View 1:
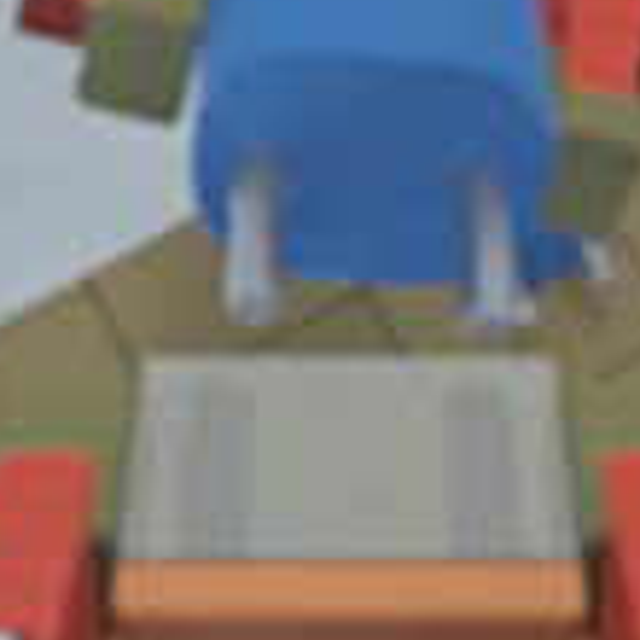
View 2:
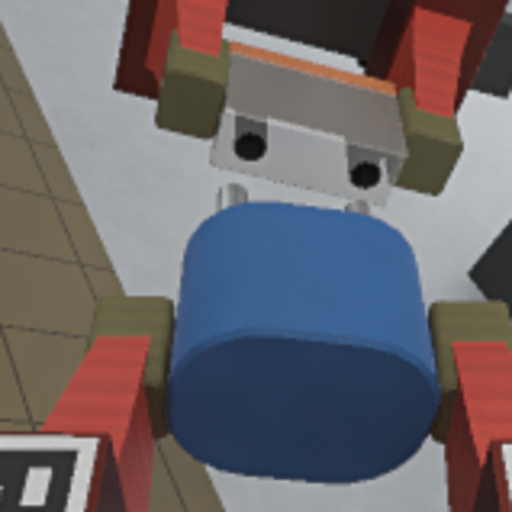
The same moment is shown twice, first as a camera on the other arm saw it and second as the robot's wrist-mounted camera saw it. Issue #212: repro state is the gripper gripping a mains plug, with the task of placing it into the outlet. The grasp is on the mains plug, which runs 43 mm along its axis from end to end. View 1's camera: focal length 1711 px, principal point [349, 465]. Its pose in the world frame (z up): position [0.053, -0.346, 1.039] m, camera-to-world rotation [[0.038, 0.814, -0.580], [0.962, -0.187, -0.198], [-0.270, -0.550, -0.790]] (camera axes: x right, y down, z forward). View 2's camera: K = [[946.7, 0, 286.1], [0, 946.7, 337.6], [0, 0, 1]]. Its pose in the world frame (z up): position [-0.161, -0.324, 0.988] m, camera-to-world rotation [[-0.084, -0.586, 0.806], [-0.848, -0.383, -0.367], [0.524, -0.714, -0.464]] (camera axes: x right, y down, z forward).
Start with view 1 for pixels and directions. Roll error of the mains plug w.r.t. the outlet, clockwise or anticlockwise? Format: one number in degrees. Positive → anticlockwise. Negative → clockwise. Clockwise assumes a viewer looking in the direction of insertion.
7
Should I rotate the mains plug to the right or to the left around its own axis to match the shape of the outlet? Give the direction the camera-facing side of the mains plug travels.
Left
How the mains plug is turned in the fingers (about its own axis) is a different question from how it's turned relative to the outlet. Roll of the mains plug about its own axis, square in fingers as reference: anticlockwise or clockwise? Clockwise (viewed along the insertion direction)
Clockwise
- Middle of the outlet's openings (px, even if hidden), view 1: [349, 404]
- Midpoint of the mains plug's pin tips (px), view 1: [373, 319]
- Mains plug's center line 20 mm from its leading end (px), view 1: [371, 165]
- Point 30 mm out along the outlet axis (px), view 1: [349, 160]
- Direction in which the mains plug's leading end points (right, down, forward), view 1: [0.00, 0.73, -0.69]
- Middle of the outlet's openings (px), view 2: [308, 161]
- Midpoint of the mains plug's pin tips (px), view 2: [295, 201]
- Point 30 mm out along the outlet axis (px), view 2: [314, 282]
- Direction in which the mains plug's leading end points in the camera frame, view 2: [-0.01, -0.68, 0.73]
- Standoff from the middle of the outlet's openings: 10.5 mm
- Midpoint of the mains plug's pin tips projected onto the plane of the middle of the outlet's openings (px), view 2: [294, 163]
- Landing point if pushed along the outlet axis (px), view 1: [375, 413]
